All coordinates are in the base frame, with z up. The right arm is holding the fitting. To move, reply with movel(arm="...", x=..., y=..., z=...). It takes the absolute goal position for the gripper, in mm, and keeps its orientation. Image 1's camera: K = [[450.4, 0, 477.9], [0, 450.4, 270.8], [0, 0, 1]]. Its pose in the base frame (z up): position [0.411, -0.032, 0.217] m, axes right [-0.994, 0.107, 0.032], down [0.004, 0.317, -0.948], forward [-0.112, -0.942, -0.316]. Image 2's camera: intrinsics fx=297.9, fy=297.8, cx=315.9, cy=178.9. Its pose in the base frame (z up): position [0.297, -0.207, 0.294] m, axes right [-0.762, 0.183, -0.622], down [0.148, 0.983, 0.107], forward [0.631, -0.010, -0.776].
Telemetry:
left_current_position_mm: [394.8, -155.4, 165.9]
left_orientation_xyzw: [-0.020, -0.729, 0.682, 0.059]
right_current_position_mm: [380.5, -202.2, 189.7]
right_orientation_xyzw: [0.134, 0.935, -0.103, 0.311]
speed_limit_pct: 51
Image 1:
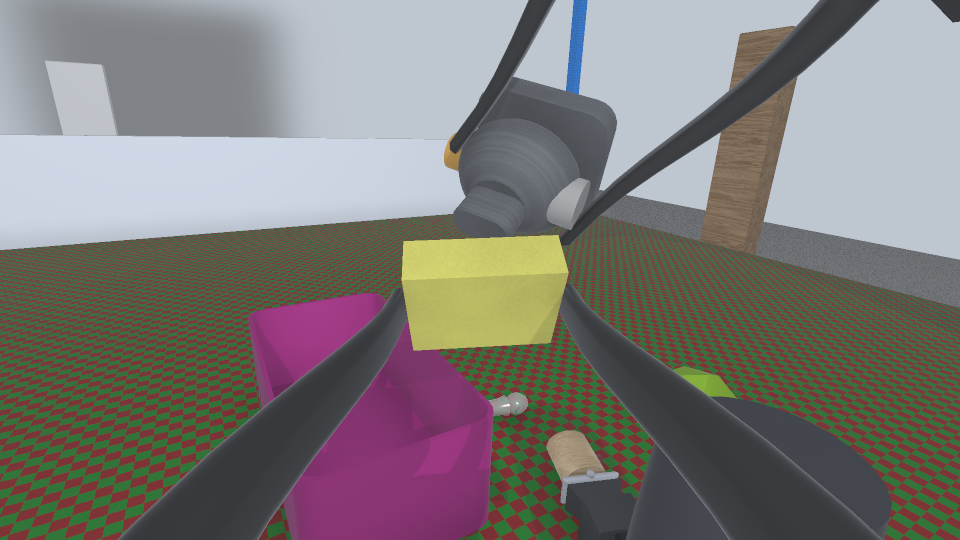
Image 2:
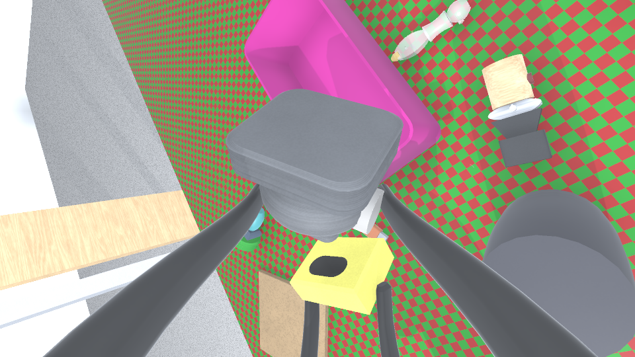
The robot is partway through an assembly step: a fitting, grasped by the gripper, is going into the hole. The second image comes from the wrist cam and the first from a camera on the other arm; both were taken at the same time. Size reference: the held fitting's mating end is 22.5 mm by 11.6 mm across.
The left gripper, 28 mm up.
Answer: movel(arm="left", x=394.8, y=-155.4, z=193.9)
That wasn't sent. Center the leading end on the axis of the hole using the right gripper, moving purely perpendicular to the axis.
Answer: movel(arm="right", x=383.9, y=-199.7, z=194.0)
